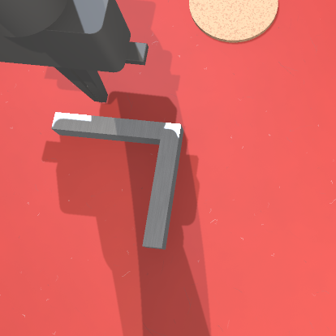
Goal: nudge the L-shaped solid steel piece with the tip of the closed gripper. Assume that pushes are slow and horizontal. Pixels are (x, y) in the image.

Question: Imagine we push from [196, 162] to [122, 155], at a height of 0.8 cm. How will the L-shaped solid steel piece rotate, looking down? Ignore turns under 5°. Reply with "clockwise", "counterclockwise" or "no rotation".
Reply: no rotation
